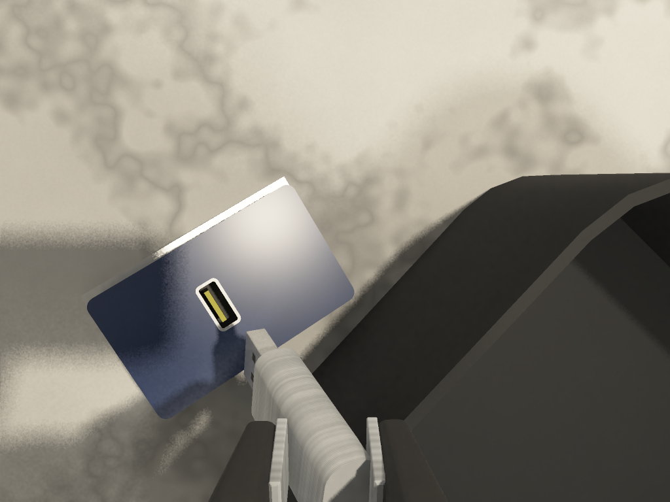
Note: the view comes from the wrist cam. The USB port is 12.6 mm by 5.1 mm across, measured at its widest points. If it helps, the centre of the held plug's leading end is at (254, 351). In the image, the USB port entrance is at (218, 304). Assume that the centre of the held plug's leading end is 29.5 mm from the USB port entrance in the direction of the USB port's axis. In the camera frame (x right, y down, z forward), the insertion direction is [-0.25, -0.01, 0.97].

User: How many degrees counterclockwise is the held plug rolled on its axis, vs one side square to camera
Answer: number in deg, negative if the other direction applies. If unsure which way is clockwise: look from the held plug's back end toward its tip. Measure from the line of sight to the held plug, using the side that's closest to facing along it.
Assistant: -28

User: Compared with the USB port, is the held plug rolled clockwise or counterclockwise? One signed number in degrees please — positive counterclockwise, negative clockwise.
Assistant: -29

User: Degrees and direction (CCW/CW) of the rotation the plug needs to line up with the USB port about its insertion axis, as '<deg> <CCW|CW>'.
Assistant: 29 CCW

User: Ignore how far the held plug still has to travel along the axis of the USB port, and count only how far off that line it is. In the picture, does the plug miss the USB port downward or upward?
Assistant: It misses downward in the picture.

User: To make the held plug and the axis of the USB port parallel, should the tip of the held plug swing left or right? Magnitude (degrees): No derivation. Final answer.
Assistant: 14° right

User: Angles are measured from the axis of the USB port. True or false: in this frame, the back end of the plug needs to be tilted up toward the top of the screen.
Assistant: True

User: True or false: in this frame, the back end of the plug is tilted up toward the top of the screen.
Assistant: False

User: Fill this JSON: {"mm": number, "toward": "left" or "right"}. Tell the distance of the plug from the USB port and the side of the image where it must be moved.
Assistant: {"mm": 6, "toward": "left"}

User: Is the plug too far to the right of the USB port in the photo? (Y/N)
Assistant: Y

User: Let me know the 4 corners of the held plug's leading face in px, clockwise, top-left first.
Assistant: (245, 330), (265, 327), (261, 370), (243, 374)

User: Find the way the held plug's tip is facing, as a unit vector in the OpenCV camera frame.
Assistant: [-0.45, -0.43, 0.78]

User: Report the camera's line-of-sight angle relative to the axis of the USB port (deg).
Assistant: 7

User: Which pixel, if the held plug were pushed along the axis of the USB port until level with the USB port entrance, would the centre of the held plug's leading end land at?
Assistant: (242, 332)

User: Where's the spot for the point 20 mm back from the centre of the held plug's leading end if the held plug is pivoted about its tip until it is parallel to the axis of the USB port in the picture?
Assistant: (265, 369)

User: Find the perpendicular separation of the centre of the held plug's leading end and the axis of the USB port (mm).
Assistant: 10
